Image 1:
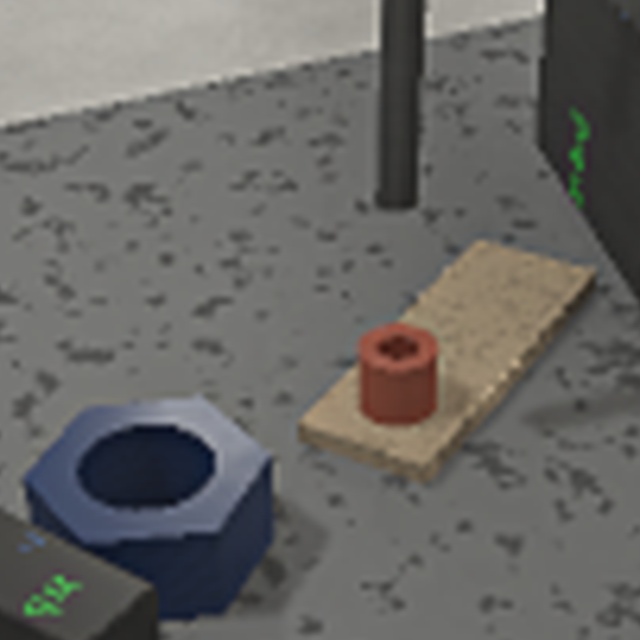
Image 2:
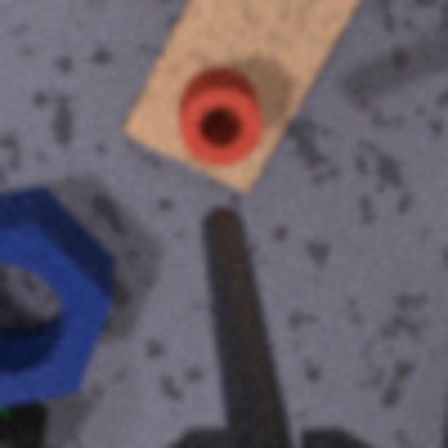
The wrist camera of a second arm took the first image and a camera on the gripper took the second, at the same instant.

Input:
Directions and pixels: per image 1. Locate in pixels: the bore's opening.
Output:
(398, 346)
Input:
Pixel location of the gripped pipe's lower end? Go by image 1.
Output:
(396, 203)
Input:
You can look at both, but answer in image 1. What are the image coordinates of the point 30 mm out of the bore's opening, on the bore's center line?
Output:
(400, 209)
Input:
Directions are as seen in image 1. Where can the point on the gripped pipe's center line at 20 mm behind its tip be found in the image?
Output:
(400, 94)
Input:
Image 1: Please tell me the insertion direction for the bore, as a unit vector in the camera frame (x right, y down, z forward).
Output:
[0.08, 0.76, 0.64]
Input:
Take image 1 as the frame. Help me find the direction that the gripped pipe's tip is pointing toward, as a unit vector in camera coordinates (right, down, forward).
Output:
[0.04, 0.83, 0.55]
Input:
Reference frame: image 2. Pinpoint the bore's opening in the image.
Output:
(221, 127)
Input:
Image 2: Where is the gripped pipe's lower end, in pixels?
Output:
(222, 226)
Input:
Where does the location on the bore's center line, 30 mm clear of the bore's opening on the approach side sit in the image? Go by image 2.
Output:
(225, 188)
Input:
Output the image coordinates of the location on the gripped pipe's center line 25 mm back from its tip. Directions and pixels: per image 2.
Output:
(231, 276)
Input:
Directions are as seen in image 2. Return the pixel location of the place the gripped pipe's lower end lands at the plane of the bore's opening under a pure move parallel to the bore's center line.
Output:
(217, 153)
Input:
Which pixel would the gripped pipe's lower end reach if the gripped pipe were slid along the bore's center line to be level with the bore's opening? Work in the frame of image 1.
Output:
(394, 362)
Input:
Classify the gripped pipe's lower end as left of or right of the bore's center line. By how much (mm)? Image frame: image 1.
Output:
1 mm left
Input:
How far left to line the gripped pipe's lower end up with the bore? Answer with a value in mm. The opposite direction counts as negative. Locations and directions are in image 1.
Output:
-1
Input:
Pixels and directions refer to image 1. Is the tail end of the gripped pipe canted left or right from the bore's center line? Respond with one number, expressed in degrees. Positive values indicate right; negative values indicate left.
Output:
1
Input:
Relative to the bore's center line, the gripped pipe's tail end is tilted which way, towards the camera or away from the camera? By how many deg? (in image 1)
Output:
7° away
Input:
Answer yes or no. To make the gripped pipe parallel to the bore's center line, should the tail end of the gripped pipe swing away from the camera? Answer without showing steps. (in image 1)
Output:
No
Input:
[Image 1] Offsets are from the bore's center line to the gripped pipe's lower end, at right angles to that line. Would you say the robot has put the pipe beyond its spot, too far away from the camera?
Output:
No
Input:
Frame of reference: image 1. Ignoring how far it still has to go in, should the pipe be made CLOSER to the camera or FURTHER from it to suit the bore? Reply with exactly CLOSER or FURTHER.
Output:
FURTHER
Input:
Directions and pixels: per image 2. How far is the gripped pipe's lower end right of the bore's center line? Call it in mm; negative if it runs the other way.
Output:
-1
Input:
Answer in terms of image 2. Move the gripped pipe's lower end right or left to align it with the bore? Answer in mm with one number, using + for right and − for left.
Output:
1
